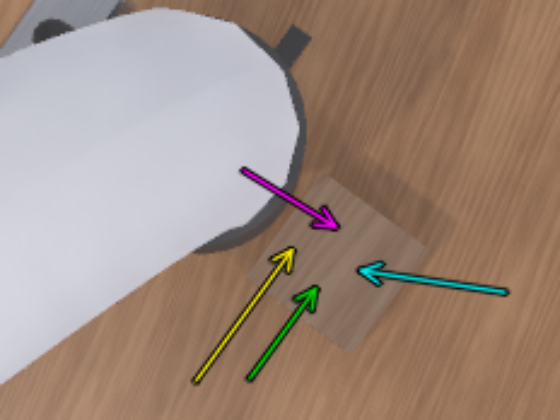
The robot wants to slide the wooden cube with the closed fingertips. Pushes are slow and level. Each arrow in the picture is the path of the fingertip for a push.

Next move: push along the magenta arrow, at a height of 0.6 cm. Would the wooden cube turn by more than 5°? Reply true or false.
true

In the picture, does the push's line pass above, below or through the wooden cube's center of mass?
Above it

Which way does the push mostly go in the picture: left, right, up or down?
right
